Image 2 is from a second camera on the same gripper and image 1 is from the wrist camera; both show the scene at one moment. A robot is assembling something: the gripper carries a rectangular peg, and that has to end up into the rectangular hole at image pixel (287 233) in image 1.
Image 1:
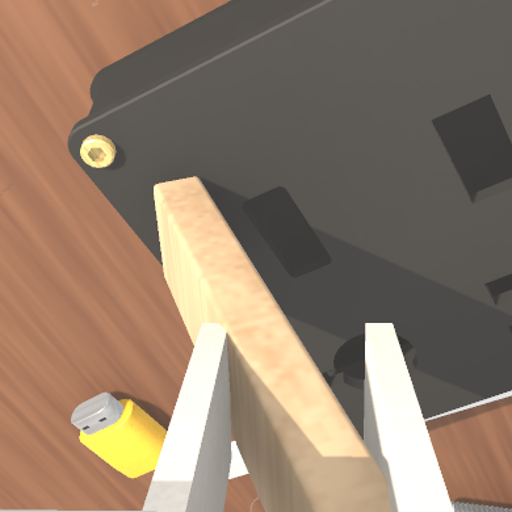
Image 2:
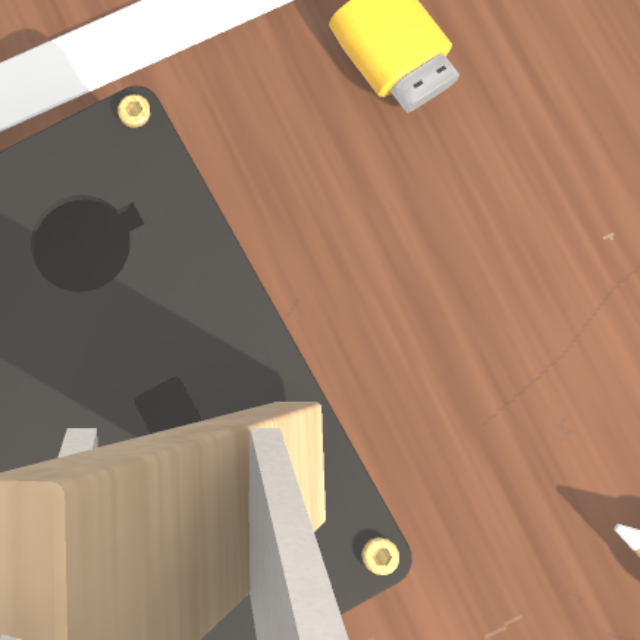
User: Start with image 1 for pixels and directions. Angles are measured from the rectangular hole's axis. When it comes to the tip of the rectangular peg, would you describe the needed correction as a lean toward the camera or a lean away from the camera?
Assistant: Toward
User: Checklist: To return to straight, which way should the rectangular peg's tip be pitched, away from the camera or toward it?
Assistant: The tip should be pitched 10° toward the camera.
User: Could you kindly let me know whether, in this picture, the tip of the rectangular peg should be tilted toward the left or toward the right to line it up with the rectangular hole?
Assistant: The tip should be tilted toward the right.
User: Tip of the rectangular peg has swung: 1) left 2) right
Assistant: 1
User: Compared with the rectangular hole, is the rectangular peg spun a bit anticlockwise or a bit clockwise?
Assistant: clockwise
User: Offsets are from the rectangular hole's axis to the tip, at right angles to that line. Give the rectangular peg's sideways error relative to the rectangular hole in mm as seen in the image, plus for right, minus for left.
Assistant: -21 mm
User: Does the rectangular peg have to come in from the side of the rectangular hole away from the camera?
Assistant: No
